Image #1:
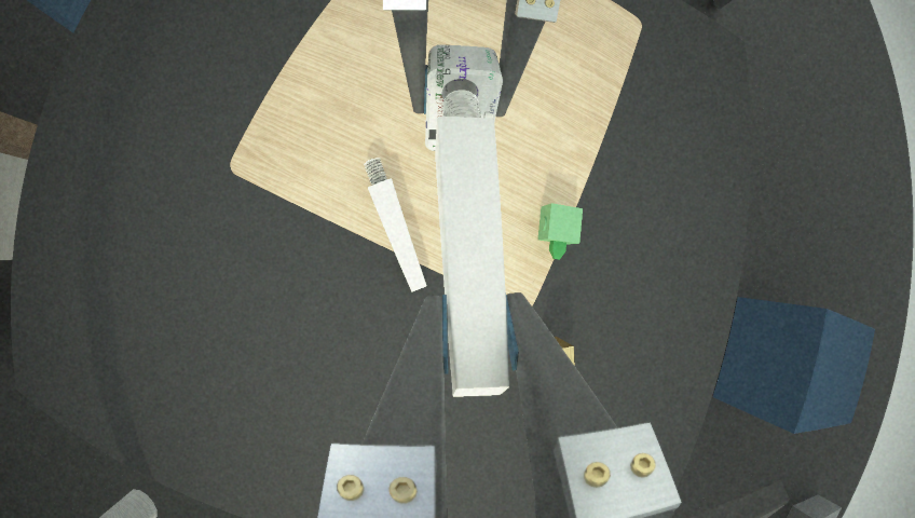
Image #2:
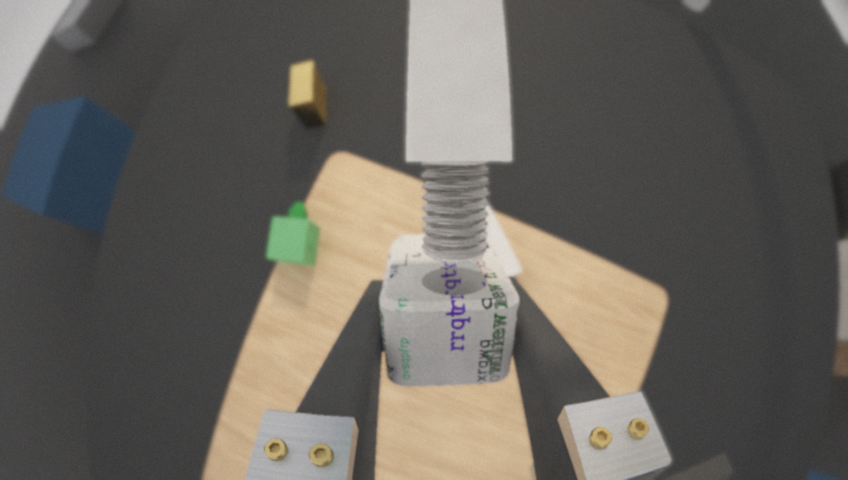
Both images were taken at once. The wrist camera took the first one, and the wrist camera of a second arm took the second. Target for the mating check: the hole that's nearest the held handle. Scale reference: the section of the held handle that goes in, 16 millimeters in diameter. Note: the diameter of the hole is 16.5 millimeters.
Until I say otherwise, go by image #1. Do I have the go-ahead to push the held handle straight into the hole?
Yes. It's lined up and straight, so slide it straight in.
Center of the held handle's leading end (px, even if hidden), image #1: (461, 103)
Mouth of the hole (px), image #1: (460, 93)
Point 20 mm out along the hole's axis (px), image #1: (462, 121)
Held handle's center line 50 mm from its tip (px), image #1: (467, 190)
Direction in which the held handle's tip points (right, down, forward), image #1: [-0.04, -0.88, 0.48]
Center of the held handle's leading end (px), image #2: (454, 251)
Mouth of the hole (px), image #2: (454, 280)
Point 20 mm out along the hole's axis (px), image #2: (455, 201)
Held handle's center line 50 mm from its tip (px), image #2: (453, 38)
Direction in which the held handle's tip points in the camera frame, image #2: [0.02, 0.94, 0.33]
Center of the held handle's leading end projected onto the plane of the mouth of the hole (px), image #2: (454, 280)
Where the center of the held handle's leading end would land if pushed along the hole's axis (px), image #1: (460, 93)
